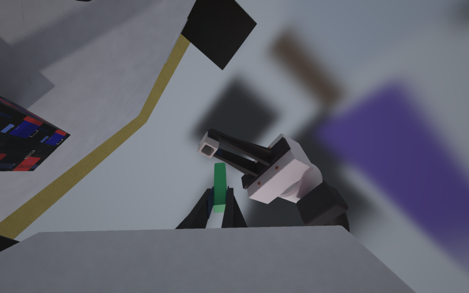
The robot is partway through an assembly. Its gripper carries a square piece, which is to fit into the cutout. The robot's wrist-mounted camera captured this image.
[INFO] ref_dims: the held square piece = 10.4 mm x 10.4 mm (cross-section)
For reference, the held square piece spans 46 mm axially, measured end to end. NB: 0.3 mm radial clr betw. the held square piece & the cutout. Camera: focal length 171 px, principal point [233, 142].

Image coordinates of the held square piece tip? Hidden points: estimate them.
[220, 166]
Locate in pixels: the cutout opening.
[207, 150]
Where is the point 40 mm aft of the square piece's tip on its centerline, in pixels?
[220, 201]
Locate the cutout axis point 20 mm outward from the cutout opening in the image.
[204, 163]
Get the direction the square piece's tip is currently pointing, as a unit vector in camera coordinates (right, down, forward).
[-0.07, -0.56, 0.83]
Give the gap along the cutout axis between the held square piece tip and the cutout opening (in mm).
20.2 mm
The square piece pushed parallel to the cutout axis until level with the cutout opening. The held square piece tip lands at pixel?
[221, 153]
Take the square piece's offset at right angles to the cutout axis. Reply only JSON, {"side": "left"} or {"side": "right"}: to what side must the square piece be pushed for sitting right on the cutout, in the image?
{"side": "left"}
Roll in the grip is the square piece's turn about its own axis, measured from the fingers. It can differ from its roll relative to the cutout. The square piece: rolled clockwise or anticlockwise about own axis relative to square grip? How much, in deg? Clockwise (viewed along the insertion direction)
Hard to tell from this view: somewhere between 8° clockwise and 22° anticlockwise. I'd look again from closer, or from another side.
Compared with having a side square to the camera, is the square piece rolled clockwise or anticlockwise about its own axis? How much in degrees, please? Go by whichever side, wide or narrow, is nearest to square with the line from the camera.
Can't tell exactly from this view: somewhere between 4° clockwise and 26° anticlockwise. I'd look again from closer, or from another side.
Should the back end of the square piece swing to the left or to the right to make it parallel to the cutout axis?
left
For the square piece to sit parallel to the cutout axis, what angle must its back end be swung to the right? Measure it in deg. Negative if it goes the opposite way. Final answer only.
-5
